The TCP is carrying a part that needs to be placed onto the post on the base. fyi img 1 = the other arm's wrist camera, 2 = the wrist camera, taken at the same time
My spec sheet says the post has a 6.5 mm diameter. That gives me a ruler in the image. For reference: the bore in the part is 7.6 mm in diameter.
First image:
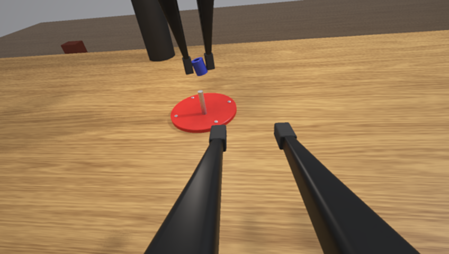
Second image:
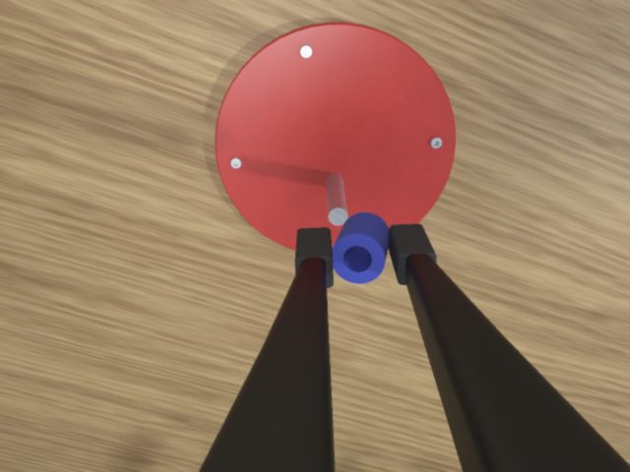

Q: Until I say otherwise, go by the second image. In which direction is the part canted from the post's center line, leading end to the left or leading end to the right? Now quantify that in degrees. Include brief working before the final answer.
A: Leading end at (365, 235)
10 mm back along its center line: (361, 248)
If it were straight, that would be at (368, 251)
The difference has a component of 7.0 px to the left
At about 3.61 px/mm, that's 7.0 / 3.61 = 1.9 mm
Its tail end leans asin(1.9 / 10) = 11° that way, so its leading end points to the right
Answer: Right, 11°

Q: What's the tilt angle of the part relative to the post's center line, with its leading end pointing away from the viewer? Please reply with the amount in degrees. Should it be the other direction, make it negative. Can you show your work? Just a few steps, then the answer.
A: Leading end at (365, 235)
10 mm back along its center line: (361, 248)
If it were straight, that would be at (368, 251)
The difference has a component of 3.8 px toward the viewer
At about 3.16 px/mm, that's 3.8 / 3.16 = 1.2 mm
Its tail end leans asin(1.2 / 10) = 7° that way, so its leading end points away from the viewer
Answer: +7

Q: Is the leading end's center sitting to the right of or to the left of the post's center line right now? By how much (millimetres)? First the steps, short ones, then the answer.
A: Leading end at (365, 235), post at (338, 216)
Gap along the axis ≈ 21.5 mm
Pushed straight on, it lands at (359, 206)
Its miss has a component of 23.0 px to the right
Scale that way ≈ 3.0 px/mm
Offset = 23.0 / 3.0 = 7.7 mm
Answer: Right, 7.7 mm

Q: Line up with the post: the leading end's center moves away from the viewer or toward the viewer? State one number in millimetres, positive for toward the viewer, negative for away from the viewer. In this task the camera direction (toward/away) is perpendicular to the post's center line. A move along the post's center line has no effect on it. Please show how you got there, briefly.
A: The second image: leading end at (365, 235), post at (338, 216)
The first image: leading end at (202, 73), post at (200, 91)
Let g be the gap along the axis, d the offset away from the second image's camera, and s the offset to the right in the second image
s ≈ 7.7 mm
In the second image it looks 6.2 mm out along the axis: 0.42 g + 0.91 d - 0.05 s = 6.2
In the first image it looks 21.0 mm out along the axis: 0.88 g - 0.45 d + 0.1 s = 21.0
Solving: g = 21.6 mm, d = -2.7 mm
Answer: -2.7

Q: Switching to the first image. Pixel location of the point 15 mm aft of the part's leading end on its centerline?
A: (197, 62)

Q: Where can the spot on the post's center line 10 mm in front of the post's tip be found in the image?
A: (198, 84)

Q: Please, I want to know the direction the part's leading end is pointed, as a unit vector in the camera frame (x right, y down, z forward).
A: [0.32, 0.77, 0.56]

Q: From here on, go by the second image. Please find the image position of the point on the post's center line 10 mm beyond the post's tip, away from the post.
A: (339, 229)

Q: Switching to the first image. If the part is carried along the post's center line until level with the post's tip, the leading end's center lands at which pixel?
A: (205, 88)
